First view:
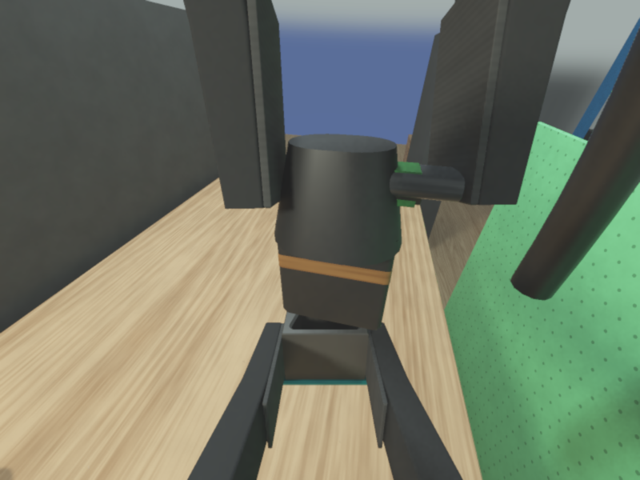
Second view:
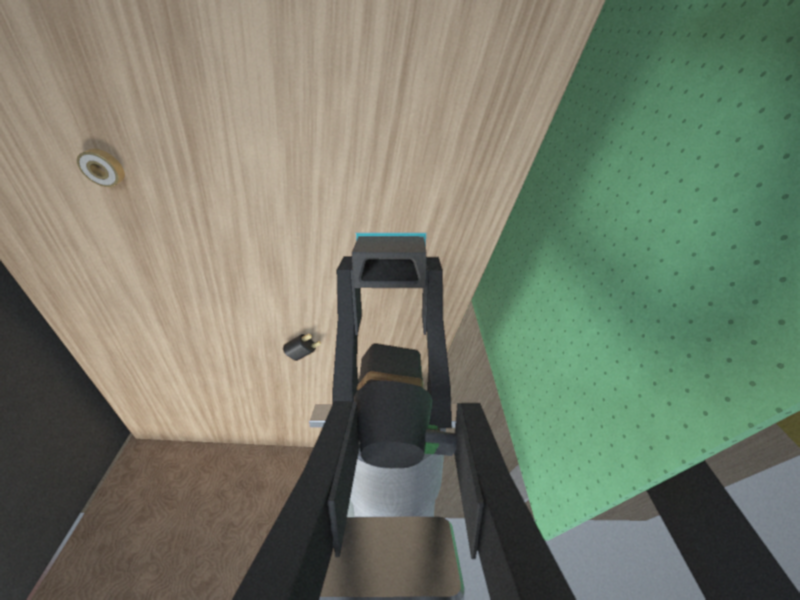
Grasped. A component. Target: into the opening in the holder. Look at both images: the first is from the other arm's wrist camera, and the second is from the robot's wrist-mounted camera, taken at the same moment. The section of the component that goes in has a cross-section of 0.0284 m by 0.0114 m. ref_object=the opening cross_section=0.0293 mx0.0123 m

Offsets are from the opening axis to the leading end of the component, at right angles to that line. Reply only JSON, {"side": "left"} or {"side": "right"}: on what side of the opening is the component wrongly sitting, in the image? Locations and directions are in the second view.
{"side": "right"}
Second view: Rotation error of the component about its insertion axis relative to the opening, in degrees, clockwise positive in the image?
+14
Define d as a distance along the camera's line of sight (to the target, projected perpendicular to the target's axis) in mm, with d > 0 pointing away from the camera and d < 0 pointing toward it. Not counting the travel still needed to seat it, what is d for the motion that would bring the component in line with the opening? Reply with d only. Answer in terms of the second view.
-29
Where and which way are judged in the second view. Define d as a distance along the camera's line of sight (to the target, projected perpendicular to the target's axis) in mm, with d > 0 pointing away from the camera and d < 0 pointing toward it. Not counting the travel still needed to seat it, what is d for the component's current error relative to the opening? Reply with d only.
29
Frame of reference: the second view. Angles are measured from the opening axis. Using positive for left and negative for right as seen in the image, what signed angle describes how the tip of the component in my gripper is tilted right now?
2°
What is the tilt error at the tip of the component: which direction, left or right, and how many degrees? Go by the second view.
Left, 2°
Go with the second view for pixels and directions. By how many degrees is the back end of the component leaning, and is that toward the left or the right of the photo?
2°, toward the right.
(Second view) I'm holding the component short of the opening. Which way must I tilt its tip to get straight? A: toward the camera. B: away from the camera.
B
